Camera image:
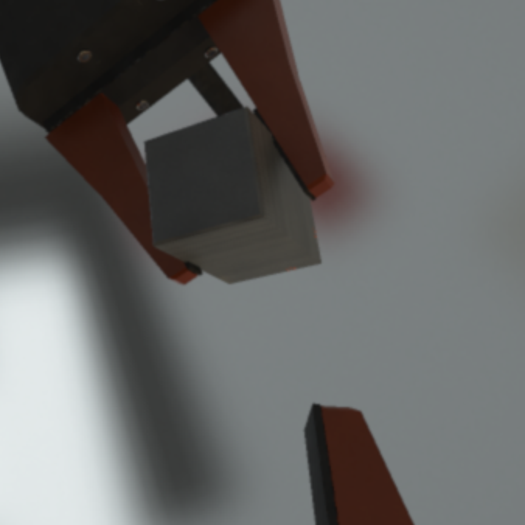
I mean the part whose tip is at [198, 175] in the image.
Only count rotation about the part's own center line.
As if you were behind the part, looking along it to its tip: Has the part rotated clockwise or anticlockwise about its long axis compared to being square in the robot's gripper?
anticlockwise
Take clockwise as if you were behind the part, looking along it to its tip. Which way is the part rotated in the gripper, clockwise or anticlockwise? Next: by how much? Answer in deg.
anticlockwise, 20°
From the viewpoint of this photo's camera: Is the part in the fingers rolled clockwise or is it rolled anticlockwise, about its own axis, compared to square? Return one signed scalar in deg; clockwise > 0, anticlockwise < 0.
20
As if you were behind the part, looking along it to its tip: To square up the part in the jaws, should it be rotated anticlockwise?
no
